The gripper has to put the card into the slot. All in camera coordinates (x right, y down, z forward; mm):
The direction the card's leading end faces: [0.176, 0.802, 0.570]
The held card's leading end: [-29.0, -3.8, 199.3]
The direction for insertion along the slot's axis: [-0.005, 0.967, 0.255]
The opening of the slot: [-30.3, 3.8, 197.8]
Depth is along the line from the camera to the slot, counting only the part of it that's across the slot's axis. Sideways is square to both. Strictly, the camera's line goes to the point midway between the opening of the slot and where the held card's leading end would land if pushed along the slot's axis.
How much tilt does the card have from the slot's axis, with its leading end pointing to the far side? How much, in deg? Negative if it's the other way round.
19
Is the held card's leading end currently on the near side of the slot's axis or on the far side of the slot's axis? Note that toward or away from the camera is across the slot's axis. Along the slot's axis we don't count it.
far side
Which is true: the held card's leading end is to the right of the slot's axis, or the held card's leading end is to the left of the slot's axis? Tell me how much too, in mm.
2 mm right
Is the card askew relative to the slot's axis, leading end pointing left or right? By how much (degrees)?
13 degrees right
